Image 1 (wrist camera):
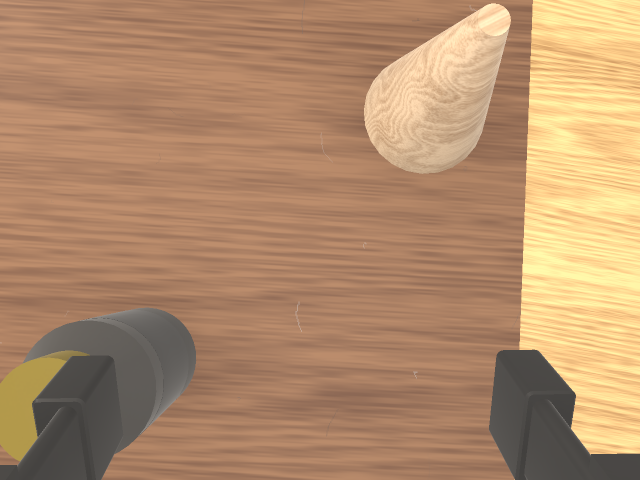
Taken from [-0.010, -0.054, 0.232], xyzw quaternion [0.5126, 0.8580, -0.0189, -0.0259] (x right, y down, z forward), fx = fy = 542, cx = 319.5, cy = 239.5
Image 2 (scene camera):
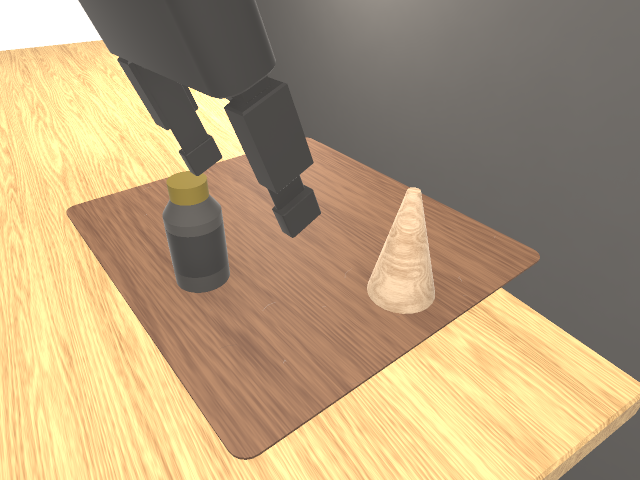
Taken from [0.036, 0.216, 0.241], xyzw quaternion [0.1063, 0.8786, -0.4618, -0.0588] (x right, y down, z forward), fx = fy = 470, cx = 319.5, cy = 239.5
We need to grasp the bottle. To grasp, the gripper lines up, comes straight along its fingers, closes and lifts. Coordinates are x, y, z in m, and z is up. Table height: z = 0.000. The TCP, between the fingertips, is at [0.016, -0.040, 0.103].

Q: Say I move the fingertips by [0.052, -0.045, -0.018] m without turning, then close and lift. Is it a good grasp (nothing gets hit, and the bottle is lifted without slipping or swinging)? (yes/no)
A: no

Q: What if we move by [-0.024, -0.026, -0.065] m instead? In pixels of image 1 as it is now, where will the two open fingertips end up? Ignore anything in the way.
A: [150, 259] and [395, 257]

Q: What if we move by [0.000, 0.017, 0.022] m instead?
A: [158, 466] and [607, 458]

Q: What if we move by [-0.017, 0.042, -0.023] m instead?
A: [313, 396] and [624, 391]

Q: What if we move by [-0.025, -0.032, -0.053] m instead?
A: [126, 246] and [387, 244]
